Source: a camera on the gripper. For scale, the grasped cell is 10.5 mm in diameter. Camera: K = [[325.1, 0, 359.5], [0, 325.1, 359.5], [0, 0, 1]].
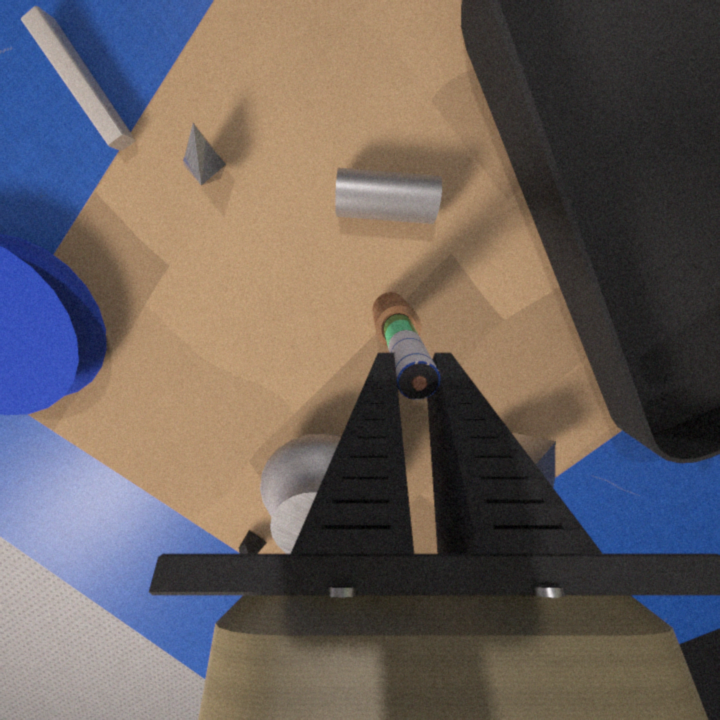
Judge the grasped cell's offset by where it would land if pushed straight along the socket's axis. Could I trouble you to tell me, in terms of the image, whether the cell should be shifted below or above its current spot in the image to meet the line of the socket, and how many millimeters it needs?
Below, 1.7 mm

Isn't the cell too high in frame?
Yes

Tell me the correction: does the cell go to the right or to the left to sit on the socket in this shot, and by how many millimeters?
To the right, 0.9 millimeters

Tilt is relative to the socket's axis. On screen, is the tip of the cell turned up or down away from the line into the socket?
up

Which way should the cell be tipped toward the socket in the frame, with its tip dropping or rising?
dropping
